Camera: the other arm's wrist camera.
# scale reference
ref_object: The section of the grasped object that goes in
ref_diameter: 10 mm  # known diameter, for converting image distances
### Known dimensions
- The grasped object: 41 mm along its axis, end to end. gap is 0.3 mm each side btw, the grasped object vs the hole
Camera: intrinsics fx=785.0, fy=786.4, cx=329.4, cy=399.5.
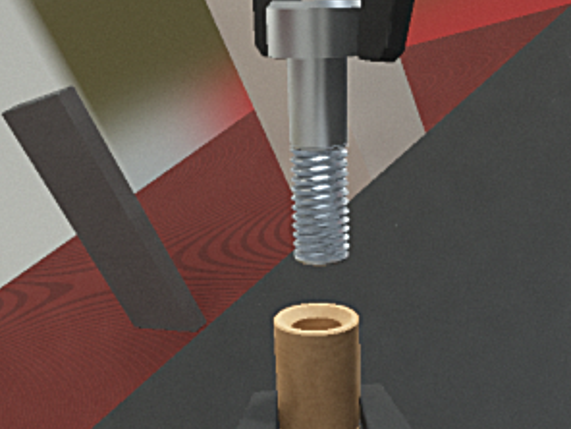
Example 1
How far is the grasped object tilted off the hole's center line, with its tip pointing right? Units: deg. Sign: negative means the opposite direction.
0
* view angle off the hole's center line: 69 degrees
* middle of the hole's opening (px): x=316, y=317
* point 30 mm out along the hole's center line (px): x=312, y=165
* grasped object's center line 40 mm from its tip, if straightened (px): x=315, y=7
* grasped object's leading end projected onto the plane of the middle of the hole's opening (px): x=323, y=342
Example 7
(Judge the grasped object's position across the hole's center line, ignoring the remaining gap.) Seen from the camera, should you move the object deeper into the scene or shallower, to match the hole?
Deeper
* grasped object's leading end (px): x=321, y=257
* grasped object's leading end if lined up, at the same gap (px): x=314, y=238
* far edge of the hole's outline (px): x=316, y=308
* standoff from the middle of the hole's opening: 16.3 mm
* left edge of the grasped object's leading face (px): x=294, y=258
